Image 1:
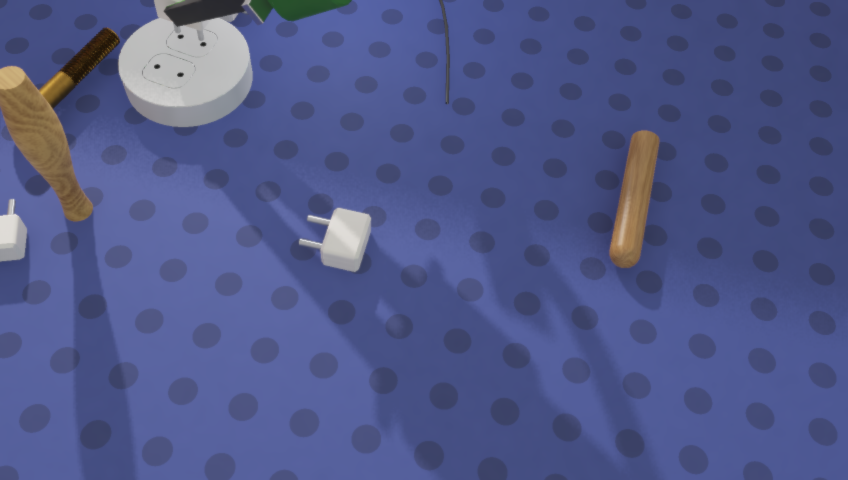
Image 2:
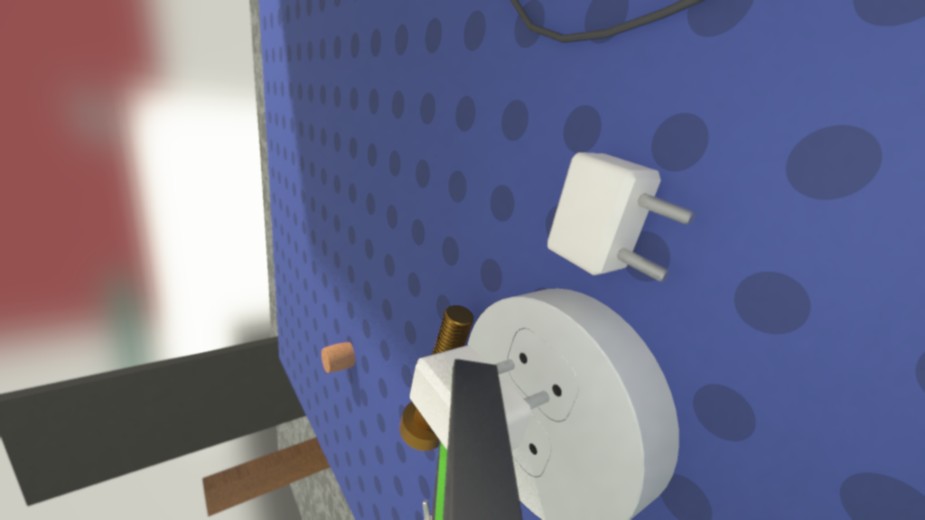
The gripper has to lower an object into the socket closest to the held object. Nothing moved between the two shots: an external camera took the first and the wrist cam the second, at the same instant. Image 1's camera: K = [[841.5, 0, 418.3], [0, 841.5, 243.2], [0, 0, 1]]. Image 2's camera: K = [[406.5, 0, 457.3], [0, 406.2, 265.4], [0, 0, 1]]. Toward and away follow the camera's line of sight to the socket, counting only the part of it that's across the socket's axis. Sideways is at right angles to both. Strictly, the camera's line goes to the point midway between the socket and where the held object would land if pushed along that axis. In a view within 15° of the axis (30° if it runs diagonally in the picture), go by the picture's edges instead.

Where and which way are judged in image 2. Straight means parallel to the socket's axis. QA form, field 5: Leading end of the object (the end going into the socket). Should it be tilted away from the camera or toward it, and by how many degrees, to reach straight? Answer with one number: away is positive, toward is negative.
-2°
